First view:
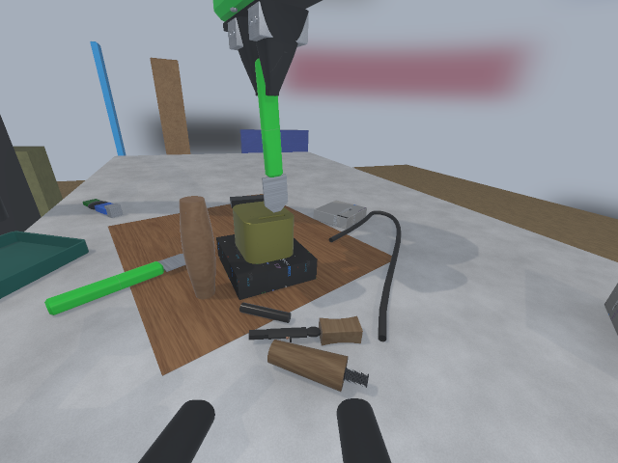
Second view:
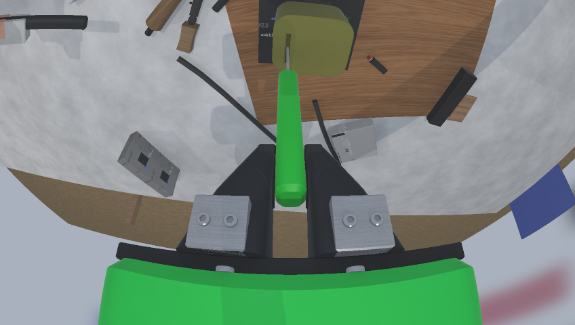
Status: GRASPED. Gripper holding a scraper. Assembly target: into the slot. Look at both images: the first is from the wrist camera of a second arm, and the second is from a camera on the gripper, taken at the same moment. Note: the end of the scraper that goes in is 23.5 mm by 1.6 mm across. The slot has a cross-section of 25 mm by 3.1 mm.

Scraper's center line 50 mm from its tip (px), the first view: (272, 157)
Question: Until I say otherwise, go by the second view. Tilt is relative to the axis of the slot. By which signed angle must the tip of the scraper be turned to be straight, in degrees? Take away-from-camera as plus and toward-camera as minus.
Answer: -4°
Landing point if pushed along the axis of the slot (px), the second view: (287, 54)
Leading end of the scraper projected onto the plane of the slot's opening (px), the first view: (277, 215)
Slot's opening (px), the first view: (272, 216)
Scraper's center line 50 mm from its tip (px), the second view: (288, 92)
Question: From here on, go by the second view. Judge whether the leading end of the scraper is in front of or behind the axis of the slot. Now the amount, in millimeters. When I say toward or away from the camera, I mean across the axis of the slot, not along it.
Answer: Behind, 5.0 mm
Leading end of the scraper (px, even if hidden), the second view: (287, 57)
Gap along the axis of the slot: 4.3 mm
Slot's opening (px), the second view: (287, 49)
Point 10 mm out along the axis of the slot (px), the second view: (287, 55)
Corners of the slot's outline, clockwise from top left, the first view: (258, 218), (283, 214), (285, 215), (260, 219)
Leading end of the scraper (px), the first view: (277, 211)
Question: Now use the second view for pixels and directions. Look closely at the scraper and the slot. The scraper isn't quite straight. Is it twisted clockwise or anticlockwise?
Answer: anticlockwise
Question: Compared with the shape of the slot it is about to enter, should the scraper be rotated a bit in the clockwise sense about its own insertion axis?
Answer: Yes
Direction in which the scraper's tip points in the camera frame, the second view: [-0.02, -0.76, 0.65]
